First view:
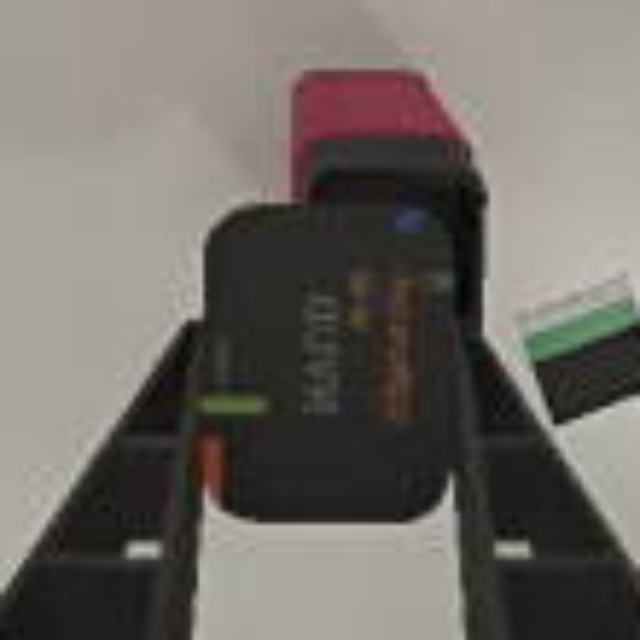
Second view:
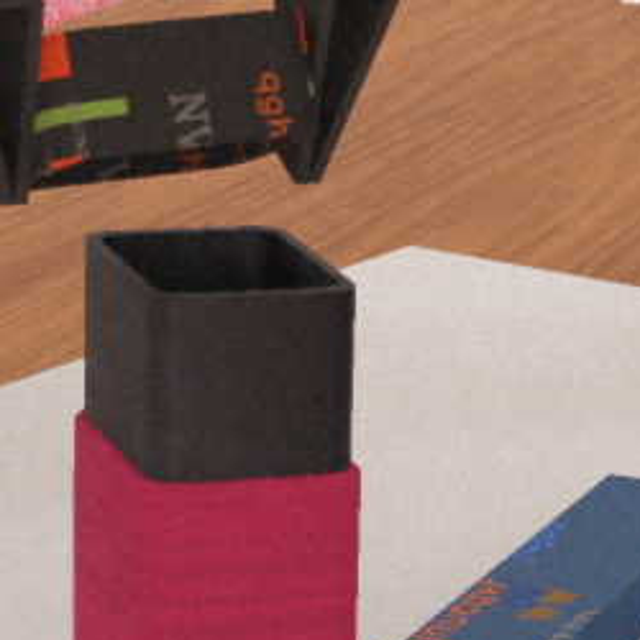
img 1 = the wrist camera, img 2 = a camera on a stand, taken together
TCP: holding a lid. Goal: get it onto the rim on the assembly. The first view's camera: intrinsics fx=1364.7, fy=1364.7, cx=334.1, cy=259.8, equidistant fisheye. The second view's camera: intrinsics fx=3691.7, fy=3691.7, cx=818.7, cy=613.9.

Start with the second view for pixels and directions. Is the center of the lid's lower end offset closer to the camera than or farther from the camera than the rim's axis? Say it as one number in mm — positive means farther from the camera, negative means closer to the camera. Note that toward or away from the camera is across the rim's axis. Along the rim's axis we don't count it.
-8.4
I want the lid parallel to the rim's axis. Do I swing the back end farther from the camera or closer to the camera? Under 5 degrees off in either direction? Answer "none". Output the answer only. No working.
closer
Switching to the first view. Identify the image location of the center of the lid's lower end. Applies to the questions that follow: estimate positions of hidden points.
[331, 360]
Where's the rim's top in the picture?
[395, 285]
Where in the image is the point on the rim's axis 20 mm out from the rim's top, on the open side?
[409, 333]
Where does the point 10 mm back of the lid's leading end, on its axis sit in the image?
[328, 363]
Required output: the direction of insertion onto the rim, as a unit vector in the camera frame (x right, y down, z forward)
[-0.04, -0.28, 0.96]
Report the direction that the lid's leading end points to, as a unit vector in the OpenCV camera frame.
[0.04, 0.04, 1.00]
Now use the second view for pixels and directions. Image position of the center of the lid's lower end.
[155, 163]
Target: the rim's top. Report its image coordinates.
[218, 260]
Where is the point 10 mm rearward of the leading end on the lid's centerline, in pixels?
[141, 73]
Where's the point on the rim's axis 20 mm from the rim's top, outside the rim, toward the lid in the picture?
[220, 87]
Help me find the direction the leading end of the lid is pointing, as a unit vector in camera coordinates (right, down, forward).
[0.15, 0.99, 0.07]
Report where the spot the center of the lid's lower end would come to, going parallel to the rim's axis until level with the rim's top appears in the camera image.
[154, 276]
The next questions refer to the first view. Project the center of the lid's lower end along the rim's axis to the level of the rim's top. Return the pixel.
[328, 328]
